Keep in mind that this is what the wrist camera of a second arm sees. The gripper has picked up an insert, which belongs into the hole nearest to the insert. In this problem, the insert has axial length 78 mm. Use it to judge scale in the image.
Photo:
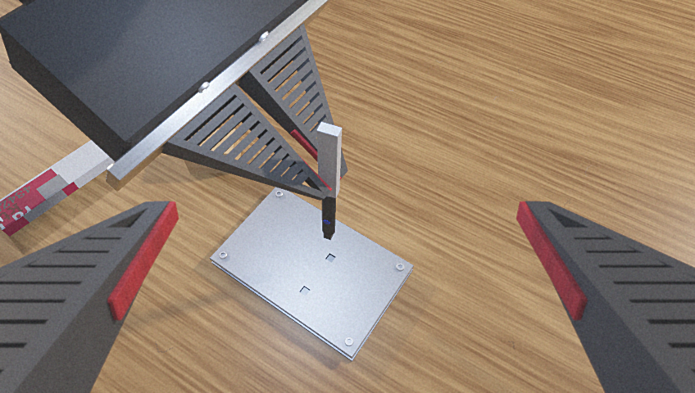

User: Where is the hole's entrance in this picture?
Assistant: (330, 257)
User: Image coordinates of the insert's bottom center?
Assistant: (328, 236)
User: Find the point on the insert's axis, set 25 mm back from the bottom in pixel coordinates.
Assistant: (328, 208)
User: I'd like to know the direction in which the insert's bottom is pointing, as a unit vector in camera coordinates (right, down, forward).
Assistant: [-0.04, 0.58, 0.81]
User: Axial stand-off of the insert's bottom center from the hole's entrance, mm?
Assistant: 23 mm
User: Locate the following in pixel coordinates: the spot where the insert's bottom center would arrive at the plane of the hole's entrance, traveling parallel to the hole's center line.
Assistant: (330, 256)
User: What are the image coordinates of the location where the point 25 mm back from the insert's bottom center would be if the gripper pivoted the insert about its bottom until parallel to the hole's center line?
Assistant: (326, 210)
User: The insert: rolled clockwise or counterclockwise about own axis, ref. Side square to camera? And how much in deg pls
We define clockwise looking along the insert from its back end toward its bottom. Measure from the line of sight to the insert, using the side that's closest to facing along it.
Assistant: Hard to tell from this view: somewhere between 51.0° clockwise and 15.0° clockwise. A closer look or another angle would help.
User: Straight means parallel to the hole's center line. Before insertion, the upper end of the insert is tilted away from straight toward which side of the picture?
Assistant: Right
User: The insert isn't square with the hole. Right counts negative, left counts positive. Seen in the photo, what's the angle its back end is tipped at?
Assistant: -2.9°
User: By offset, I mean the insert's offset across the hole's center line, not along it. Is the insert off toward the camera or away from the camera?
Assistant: away from the camera
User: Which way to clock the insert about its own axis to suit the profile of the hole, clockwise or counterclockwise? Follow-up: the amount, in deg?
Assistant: Can't tell exactly from this view: somewhere between 29.0° clockwise and 7.0° counterclockwise. I'd look again from closer, or from another side.
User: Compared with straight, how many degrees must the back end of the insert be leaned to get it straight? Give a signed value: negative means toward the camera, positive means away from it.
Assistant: -2.2°
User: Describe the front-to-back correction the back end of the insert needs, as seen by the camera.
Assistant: Leaning toward the camera
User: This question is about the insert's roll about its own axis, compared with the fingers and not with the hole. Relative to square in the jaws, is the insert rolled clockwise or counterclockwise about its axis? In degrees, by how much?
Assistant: Unclear from this view: probably between 2.0° clockwise and 34.0° counterclockwise. A closer look or another angle would help.
